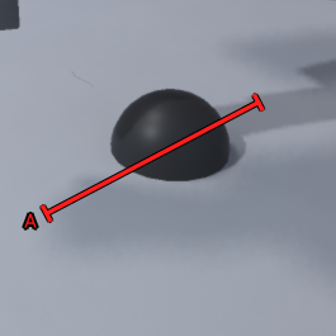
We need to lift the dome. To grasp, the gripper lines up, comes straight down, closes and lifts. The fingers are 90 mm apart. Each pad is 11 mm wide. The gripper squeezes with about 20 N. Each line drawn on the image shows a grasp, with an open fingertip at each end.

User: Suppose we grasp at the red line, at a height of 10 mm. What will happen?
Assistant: It slips out of the fingers as they lift.
